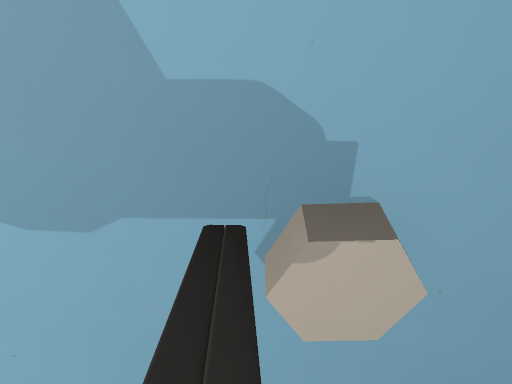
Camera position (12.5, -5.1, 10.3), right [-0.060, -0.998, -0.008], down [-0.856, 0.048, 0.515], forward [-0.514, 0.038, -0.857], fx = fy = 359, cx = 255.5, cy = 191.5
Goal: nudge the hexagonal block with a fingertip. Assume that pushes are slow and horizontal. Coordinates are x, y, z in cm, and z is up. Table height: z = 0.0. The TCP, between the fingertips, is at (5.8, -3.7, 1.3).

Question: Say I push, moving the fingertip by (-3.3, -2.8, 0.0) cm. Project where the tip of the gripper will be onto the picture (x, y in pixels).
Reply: (312, 301)

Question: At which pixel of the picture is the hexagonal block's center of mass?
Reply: (340, 273)

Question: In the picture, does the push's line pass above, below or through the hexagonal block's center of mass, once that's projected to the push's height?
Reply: Below it

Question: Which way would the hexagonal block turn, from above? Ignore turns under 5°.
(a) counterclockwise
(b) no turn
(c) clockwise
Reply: a
